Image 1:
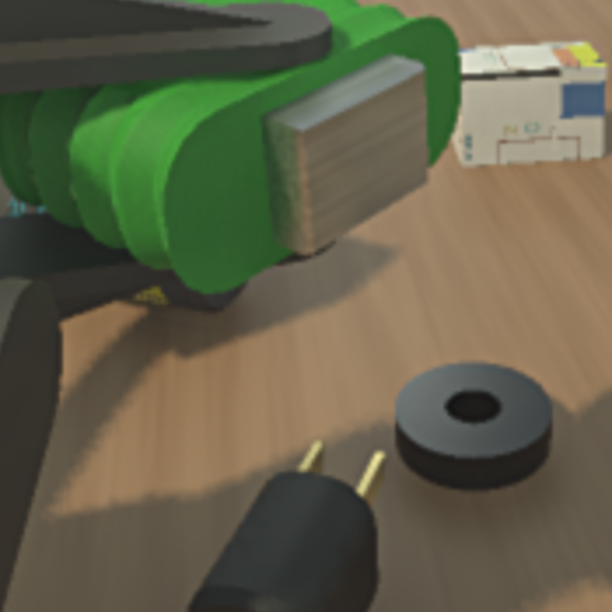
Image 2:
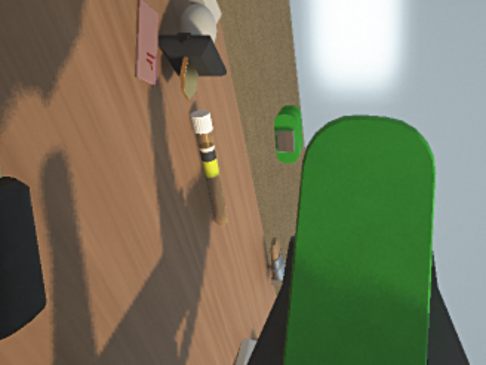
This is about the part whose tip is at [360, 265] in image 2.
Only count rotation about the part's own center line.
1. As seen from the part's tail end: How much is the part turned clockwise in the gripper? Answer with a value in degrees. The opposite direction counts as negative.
3
